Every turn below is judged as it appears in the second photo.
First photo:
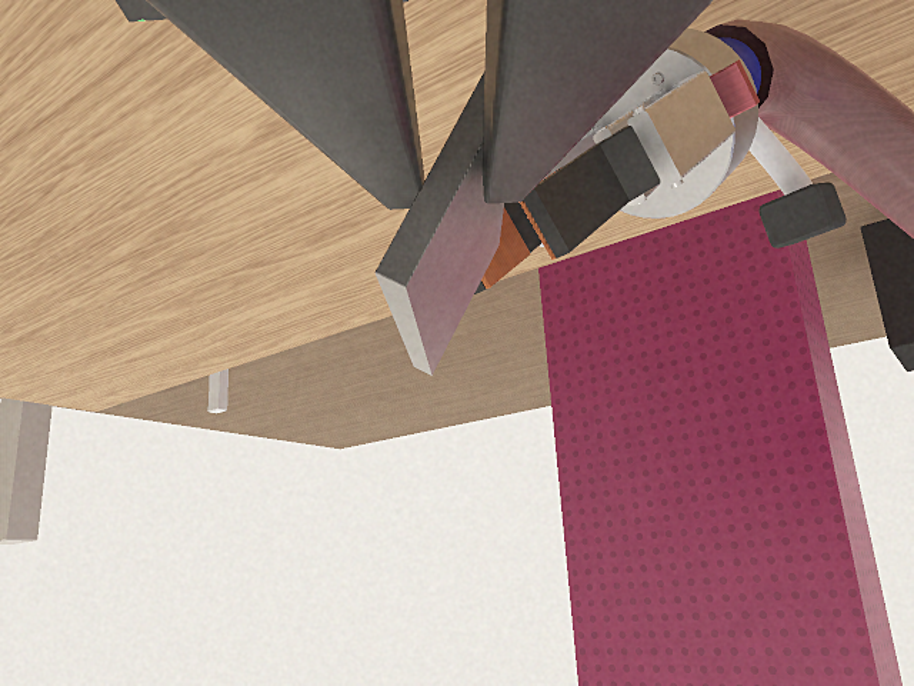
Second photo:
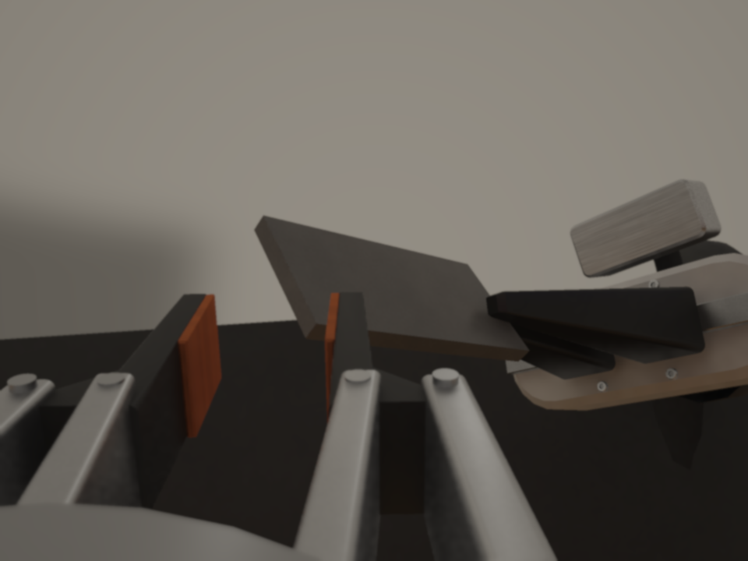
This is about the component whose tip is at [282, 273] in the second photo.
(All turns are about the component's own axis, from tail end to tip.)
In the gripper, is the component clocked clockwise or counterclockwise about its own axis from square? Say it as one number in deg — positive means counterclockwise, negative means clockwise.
30
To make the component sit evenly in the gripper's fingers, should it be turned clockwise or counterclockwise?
Clockwise
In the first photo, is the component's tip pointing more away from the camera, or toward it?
Away
